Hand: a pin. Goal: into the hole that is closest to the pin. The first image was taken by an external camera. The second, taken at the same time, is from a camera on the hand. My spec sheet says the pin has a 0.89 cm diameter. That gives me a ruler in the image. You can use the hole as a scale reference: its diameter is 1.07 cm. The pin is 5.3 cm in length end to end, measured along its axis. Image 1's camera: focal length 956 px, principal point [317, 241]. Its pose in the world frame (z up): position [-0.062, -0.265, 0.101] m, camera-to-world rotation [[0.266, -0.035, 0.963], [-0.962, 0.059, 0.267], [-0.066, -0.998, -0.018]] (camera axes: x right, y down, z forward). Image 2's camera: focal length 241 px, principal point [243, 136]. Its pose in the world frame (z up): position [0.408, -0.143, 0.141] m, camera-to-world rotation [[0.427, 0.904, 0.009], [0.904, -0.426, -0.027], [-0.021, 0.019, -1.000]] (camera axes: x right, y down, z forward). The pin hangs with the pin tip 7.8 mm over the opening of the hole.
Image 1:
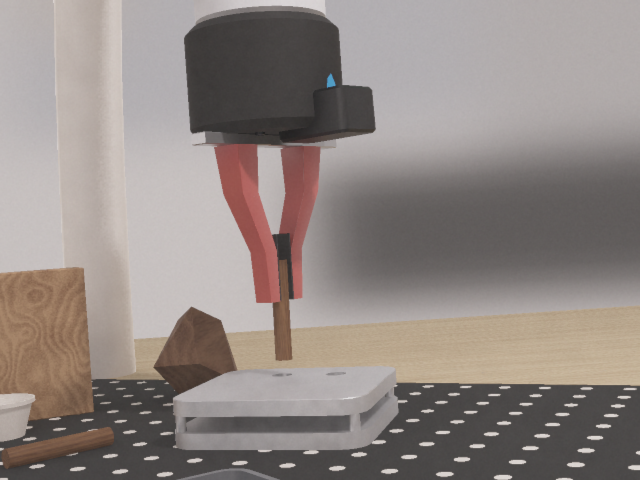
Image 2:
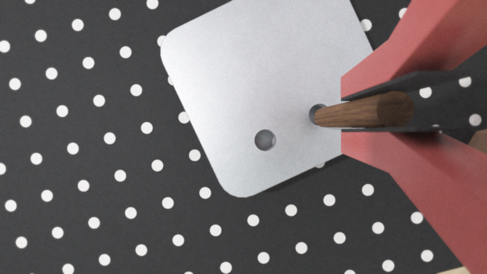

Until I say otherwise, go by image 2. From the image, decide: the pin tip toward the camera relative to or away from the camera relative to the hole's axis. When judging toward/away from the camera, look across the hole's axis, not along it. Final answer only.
toward
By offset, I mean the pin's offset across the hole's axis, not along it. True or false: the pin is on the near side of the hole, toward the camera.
True
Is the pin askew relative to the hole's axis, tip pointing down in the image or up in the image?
up
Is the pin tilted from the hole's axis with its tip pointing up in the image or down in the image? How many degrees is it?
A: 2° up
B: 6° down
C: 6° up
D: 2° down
A
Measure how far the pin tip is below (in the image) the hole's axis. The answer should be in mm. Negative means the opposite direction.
1.7
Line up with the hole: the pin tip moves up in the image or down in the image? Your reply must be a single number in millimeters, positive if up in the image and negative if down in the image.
1.7
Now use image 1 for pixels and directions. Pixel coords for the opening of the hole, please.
[282, 374]
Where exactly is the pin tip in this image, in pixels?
[284, 359]
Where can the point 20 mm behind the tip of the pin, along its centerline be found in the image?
[281, 321]
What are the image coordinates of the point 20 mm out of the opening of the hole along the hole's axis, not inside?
[279, 337]
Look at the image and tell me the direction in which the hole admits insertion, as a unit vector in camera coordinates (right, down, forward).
[0.07, 1.00, 0.02]
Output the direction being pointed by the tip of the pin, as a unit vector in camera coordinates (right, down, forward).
[0.05, 1.00, -0.01]
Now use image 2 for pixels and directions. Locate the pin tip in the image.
[323, 117]
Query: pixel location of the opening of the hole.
[319, 114]
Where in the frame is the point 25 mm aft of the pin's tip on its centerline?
[346, 115]
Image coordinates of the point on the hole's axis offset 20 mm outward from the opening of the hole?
[334, 111]
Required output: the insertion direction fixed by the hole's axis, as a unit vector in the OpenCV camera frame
[0.02, -0.02, 1.00]
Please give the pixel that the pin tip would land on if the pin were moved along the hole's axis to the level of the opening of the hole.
[318, 118]
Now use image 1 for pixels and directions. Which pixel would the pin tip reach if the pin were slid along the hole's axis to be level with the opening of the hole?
[285, 374]
